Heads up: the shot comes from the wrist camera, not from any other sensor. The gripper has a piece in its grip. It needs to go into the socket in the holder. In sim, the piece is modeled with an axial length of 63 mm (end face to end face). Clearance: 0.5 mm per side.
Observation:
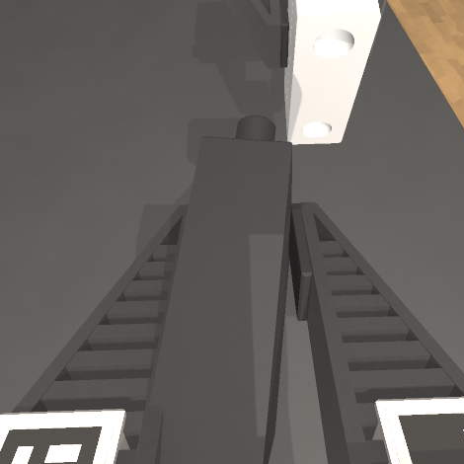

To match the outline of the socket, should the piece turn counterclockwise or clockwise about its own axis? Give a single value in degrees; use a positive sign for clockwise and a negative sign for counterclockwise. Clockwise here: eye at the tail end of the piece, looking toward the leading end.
3

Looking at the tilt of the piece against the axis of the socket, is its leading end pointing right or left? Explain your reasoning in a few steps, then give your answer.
Leading end at (262, 163)
50 mm back along its center line: (235, 379)
If it were straight, that would be at (268, 381)
The difference has a component of 32.4 px left
At about 4.83 px/mm, that's 32.4 / 4.83 = 6.7 mm
Its tail end leans asin(6.7 / 50) = 8° that way, so its leading end points right
Answer: right

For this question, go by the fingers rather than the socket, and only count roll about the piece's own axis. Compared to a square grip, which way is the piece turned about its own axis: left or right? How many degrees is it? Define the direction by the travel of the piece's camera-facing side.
left, 5 degrees
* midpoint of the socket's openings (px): (324, 93)
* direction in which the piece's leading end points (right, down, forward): [0.11, -0.90, 0.41]
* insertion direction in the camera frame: [-0.02, -0.90, 0.43]
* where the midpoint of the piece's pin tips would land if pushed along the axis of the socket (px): (260, 100)
